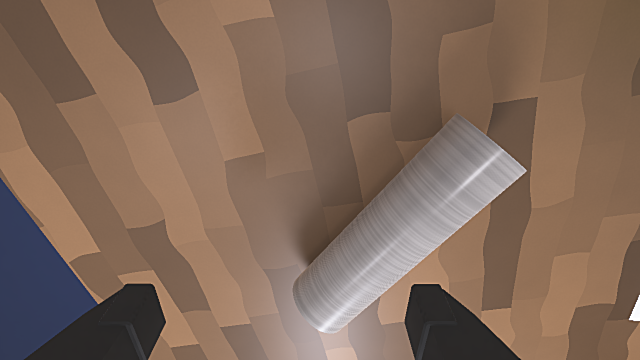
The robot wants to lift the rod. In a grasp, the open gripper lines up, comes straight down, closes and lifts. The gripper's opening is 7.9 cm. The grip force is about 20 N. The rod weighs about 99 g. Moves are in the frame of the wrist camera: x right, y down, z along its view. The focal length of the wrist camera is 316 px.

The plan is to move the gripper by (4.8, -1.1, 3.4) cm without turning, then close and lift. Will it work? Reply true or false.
false
